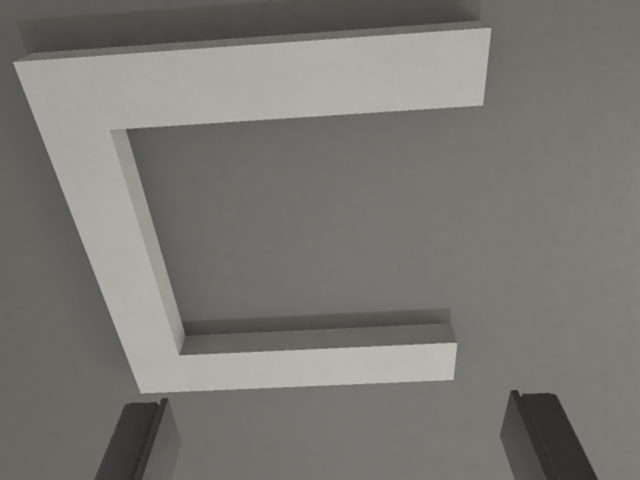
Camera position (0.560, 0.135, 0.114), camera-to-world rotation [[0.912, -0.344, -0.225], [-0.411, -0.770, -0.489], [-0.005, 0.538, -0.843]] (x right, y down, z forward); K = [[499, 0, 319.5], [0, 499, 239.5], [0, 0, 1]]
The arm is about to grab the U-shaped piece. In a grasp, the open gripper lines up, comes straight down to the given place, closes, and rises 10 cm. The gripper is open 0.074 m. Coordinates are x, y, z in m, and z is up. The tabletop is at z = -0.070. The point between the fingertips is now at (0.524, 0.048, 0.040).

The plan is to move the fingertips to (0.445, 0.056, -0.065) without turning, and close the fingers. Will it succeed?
Yes

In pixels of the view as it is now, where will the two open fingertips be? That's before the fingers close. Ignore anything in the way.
(69, 252) and (240, 246)

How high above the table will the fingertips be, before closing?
0.005 m
